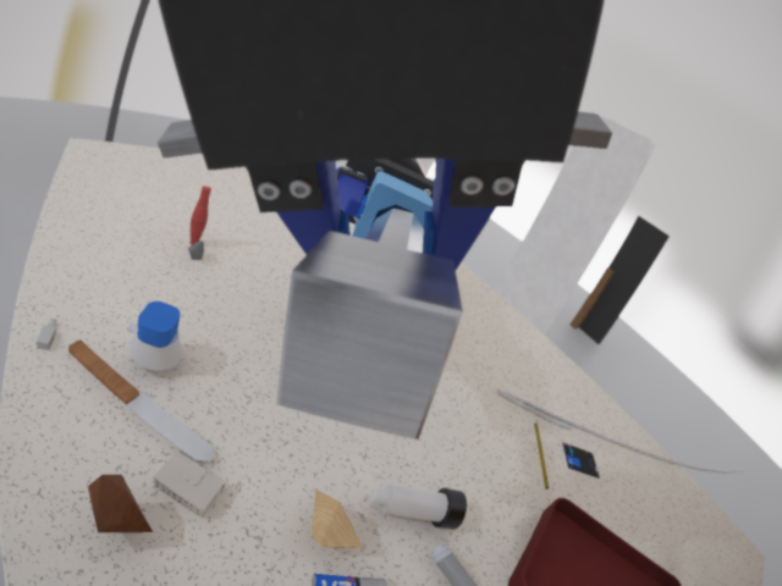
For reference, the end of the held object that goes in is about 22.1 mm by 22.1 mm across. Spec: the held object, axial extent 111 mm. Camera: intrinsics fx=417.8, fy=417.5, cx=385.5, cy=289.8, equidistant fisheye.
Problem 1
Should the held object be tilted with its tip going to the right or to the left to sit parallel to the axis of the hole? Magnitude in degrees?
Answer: left, 6°
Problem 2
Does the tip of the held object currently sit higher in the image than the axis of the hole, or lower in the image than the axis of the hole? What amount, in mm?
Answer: higher, 1.6 mm
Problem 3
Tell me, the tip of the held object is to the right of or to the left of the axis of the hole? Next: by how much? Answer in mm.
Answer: right, 0.9 mm
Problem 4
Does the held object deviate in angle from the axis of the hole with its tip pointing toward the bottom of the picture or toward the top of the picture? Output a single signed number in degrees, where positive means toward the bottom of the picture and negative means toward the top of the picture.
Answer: 0
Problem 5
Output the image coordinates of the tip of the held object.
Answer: (397, 234)
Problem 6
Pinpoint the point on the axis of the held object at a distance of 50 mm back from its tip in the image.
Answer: (387, 270)
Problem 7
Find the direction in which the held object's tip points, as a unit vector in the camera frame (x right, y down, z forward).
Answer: [0.10, -0.37, 0.93]
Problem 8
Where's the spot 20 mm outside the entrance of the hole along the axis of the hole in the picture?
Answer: (396, 238)
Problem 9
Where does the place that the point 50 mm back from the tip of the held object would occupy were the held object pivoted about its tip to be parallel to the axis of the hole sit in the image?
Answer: (402, 270)
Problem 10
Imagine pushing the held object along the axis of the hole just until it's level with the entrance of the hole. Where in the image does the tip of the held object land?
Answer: (396, 225)
